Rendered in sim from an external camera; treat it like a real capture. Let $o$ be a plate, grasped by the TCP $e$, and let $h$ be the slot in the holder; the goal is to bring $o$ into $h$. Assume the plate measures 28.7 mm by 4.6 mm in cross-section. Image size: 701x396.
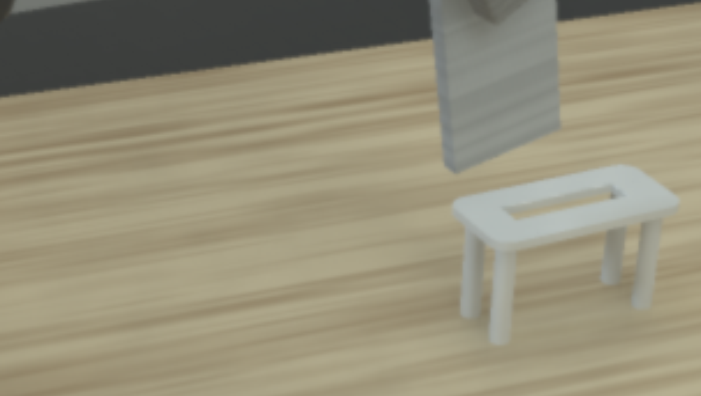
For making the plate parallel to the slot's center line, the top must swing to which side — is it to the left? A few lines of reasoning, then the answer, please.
Tip at (502, 148)
20 mm back along its center line: (497, 66)
If it were straight, that would be at (509, 62)
The difference has a component of 11.1 px to the left
At about 4.64 px/mm, that's 11.1 / 4.64 = 2.4 mm
Its top leans asin(2.4 / 20) = 7° that way, so its tip points to the right
Answer: no
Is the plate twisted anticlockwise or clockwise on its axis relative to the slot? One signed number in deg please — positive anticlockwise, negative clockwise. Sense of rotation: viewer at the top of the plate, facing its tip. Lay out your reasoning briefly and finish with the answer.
Across its tip, its midline runs from (449, 171) to (554, 126)
Matched to the slot, that would run from (446, 168) to (557, 128)
So it's rolled about 5° anticlockwise
Answer: 5
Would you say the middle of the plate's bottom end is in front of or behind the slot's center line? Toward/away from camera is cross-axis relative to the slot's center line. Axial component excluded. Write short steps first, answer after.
Tip at (502, 148), slot at (565, 201)
Gap along the axis ≈ 20.0 mm
Pushed straight in, it lands at (496, 229)
Its miss has a component of 33.6 px toward the viewer
Scale that way ≈ 1.93 px/mm
Offset = 33.6 / 1.93 = 17.4 mm
Answer: in front
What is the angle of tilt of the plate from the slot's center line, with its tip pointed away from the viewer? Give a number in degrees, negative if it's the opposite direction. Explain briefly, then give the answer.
If it were straight, the plate would be seen about 66° from end-on
It's seen about 60° from end-on
Its top leans 66 - 60 = 6° toward the viewer, so its tip points away from the viewer
Answer: 6
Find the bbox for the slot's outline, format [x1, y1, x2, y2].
[501, 183, 627, 219]
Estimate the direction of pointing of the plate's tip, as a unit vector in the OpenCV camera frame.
[0.09, 0.73, 0.67]
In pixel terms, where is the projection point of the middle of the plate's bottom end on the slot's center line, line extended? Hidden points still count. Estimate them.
(572, 121)
